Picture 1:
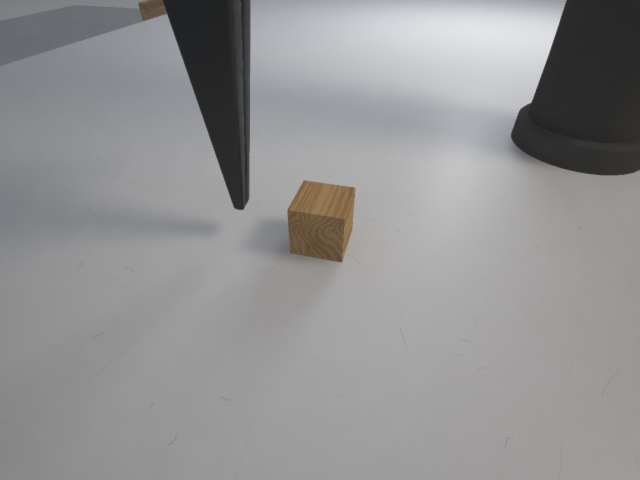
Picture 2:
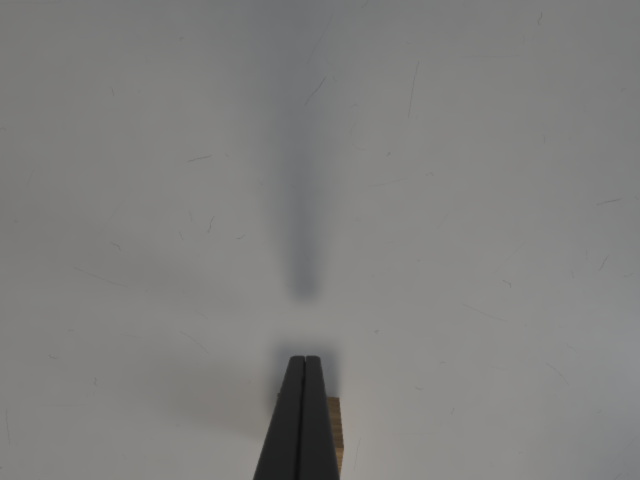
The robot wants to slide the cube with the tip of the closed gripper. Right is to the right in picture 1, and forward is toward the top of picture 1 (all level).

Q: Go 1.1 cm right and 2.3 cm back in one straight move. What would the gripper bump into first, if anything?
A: Nothing
